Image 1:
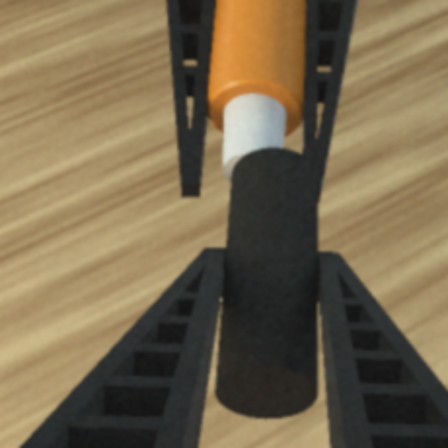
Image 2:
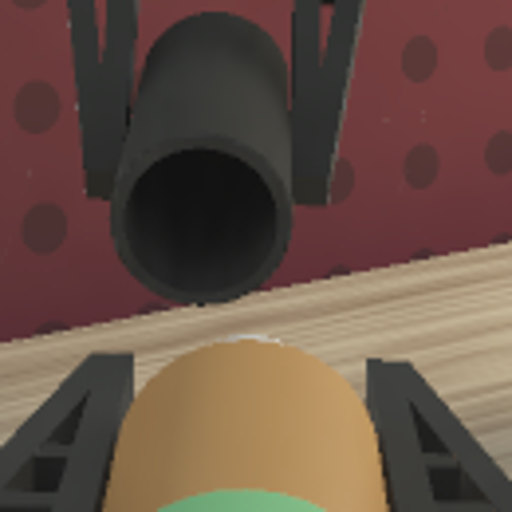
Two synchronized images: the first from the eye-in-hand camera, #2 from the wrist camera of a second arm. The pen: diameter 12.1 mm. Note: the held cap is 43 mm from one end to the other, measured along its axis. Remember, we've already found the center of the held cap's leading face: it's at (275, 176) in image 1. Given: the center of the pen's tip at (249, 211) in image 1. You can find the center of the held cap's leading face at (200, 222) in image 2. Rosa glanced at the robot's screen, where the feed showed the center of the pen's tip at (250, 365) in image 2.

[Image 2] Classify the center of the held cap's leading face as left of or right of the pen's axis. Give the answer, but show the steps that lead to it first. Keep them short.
Leading end at (200, 222), pen at (250, 365)
Gap along the axis ≈ 0.8 mm
Pushed straight on, it lands at (200, 224)
Its miss has a component of 59.9 px left
Scale that way ≈ 12.18 px/mm
Offset = 59.9 / 12.18 = 4.9 mm
Final answer: Left
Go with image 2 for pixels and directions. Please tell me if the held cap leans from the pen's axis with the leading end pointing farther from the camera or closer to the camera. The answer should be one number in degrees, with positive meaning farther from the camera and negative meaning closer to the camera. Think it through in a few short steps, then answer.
Leading end at (200, 222)
30 mm back along its center line: (211, 120)
If it were straight, that would be at (210, 149)
The difference has a component of 29.2 px closer to the camera
At about 10.31 px/mm, that's 29.2 / 10.31 = 2.8 mm
Its tail end leans asin(2.8 / 30) = 5° that way, so its leading end points farther from the camera
Final answer: +5
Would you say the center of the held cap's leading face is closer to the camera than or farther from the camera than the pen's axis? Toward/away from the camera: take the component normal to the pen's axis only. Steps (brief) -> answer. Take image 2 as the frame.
Image 2: leading end at (200, 222), pen at (250, 365)
Image 1: leading end at (275, 176), pen at (249, 211)
Let g be the gap along the axis, d the offset away from image 2's camera, and s the offset to the right in image 2
s ≈ -4.9 mm
In image 2 it looks 11.6 mm out along the axis: 0.3 g - 0.95 d - 0.05 s = 11.6
In image 1 it looks -6.3 mm out along the axis: 0.82 g + 0.58 d + 0.04 s = -6.3
Solving: g = 0.8 mm, d = -11.7 mm
Final answer: Closer
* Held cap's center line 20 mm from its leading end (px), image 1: (271, 268)
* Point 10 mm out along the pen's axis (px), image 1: (247, 257)
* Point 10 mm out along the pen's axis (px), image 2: (251, 331)
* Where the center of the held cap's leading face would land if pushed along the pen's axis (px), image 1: (275, 172)
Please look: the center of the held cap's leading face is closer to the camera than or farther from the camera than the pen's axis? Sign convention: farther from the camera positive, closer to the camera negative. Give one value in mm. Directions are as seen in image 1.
-12.0
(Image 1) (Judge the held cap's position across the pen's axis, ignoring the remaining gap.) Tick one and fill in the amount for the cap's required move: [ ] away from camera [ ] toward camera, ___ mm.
Away from camera, 12.0 mm
